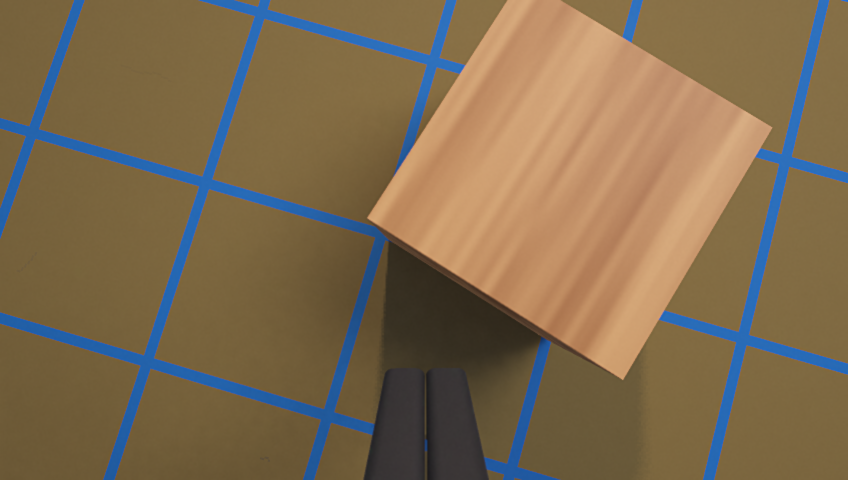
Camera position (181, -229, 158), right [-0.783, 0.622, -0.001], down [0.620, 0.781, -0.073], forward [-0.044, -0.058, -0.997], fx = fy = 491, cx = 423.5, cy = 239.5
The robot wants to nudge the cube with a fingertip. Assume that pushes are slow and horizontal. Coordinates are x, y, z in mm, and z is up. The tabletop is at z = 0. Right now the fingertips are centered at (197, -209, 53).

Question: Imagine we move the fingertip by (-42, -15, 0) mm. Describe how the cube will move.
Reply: It slides along with almost no turn.

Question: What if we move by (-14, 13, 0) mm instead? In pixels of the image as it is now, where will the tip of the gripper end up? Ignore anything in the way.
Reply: (516, 410)

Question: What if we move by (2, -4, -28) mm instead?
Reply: (409, 367)

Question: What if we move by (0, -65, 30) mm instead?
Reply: (168, 116)
